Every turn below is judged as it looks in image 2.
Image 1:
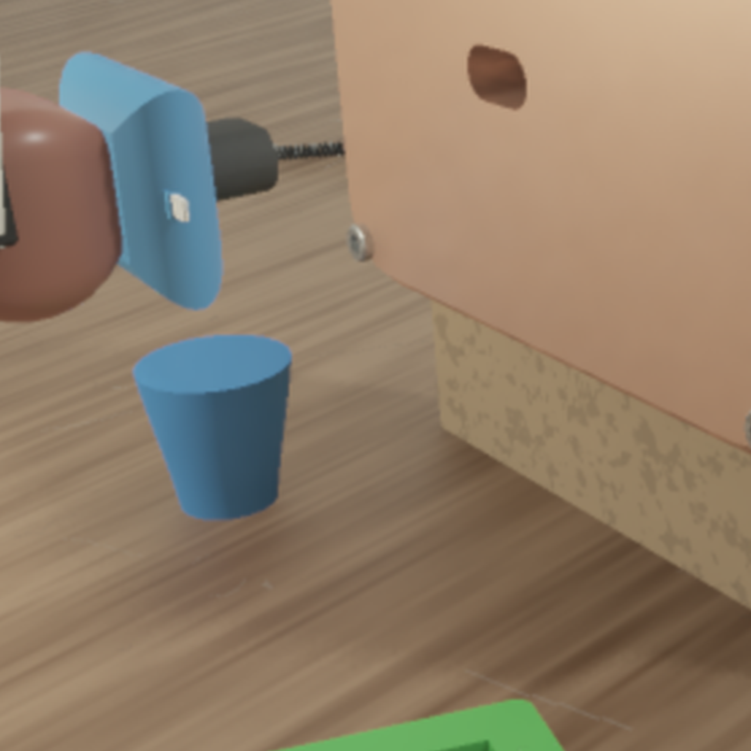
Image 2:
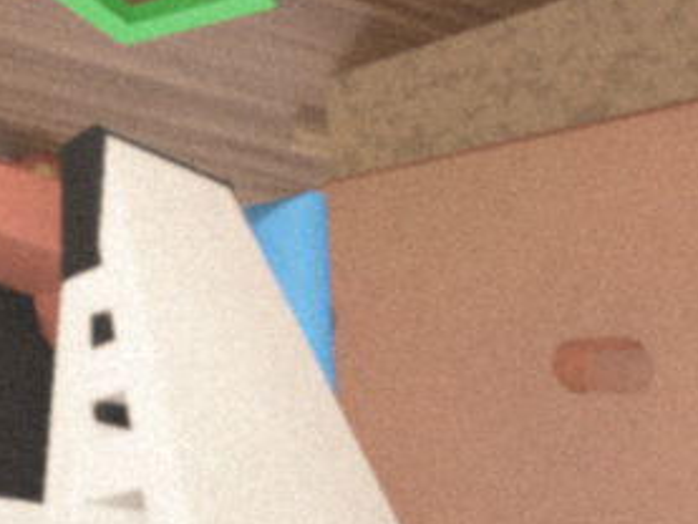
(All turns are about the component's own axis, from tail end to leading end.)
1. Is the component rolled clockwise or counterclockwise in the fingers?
Clockwise

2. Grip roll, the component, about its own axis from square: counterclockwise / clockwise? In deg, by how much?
Clockwise, 11°

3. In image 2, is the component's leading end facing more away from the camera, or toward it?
Away
